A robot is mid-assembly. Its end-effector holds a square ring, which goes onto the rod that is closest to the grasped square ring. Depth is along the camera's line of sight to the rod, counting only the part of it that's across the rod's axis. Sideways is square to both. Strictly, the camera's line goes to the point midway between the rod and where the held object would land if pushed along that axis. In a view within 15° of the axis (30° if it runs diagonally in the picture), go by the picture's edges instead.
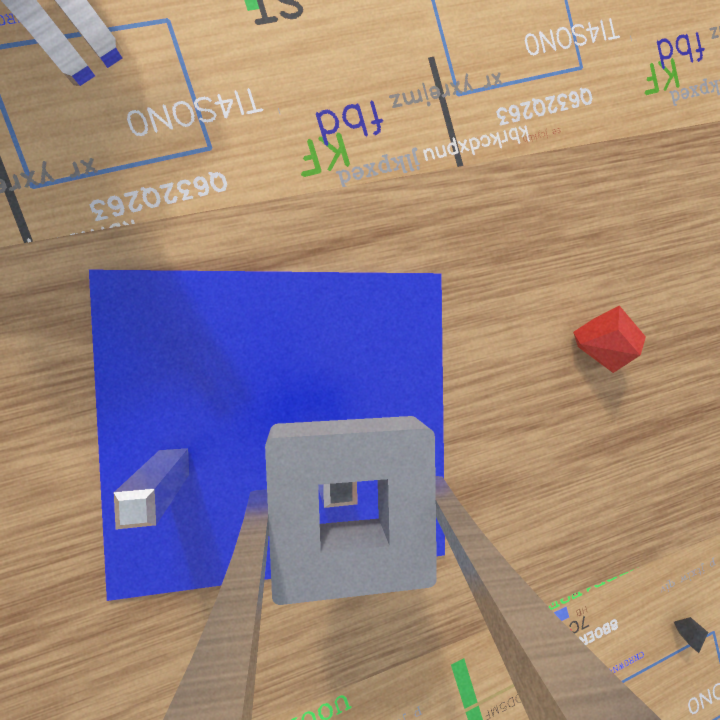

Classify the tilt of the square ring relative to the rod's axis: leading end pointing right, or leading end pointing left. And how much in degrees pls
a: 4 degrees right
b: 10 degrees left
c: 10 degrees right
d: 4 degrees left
a
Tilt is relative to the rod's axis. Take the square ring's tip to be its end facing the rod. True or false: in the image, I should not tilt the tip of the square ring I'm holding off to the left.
False
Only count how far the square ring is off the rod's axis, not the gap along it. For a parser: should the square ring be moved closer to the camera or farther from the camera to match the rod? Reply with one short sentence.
It should be moved farther from the camera.
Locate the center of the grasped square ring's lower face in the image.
x=347, y=491
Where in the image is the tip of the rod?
x=341, y=491
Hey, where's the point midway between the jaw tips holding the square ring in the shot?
x=348, y=488
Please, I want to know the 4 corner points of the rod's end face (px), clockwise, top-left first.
x=329, y=481, x=352, y=479, x=352, y=501, x=330, y=503
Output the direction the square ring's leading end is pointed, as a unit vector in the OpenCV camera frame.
[-0.14, -0.07, 0.99]
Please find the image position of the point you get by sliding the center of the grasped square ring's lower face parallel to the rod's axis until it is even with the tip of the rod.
x=340, y=476
